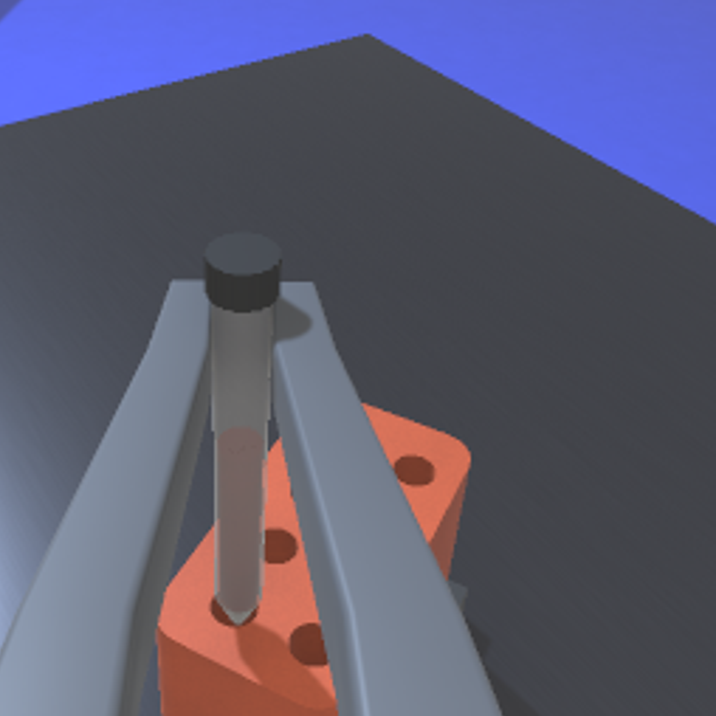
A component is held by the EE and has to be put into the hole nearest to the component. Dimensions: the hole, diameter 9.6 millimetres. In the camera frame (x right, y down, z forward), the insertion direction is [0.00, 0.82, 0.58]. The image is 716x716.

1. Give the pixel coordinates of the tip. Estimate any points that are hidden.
[238, 619]
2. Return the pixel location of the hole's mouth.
[234, 606]
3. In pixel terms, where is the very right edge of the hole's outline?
[258, 606]
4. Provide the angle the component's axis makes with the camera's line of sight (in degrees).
36°
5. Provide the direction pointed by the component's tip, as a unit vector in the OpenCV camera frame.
[0.00, 0.82, 0.58]
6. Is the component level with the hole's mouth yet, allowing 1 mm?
yes
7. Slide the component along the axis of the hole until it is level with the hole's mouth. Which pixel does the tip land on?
[238, 619]
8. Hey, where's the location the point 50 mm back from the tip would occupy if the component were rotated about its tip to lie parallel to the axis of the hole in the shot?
[240, 432]
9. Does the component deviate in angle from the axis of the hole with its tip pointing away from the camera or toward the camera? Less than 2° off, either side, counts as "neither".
neither
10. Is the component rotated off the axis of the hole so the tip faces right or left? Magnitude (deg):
0°
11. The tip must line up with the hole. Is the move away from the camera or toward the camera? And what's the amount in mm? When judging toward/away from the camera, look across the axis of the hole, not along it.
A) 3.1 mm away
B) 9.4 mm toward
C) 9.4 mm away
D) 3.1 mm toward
A
